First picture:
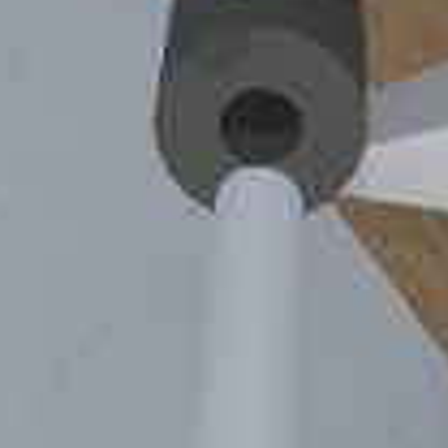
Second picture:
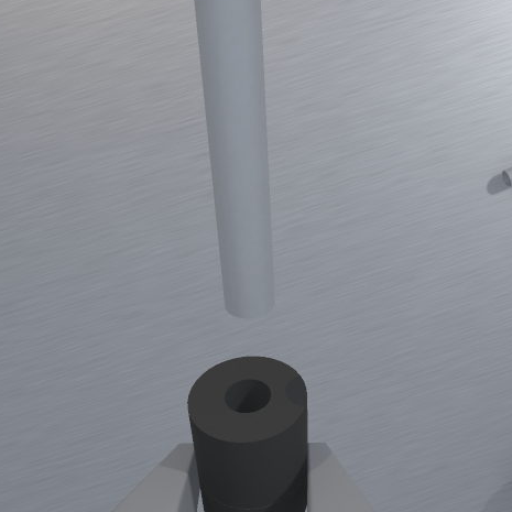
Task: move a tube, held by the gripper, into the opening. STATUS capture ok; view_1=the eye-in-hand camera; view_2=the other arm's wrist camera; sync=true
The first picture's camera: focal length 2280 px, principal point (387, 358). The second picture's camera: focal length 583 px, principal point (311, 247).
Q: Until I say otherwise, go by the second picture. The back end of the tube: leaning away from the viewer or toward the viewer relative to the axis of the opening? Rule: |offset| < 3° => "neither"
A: neither

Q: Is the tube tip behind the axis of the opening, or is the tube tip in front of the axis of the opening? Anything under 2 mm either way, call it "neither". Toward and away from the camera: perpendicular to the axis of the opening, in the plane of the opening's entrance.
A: neither

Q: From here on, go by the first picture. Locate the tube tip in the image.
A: (258, 206)

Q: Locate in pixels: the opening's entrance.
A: (260, 127)

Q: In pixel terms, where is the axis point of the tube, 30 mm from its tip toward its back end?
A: (245, 408)

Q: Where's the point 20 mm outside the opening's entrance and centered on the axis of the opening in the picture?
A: (253, 236)

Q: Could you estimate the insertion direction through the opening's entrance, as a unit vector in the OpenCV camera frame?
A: [-0.02, -0.51, 0.86]

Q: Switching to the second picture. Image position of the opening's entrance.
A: (247, 395)

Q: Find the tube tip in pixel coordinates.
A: (249, 303)

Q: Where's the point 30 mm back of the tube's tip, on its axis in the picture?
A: (233, 85)

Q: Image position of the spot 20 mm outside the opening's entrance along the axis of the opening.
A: (238, 289)

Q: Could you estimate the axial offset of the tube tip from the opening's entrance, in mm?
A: 18.3 mm

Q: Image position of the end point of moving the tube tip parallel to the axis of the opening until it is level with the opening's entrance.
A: (257, 400)

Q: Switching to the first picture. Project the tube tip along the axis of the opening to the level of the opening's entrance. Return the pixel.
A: (265, 108)

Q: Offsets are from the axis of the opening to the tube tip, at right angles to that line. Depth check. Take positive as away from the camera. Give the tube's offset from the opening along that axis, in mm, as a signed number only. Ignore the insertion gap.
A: -1.8

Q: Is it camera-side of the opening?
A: Yes.
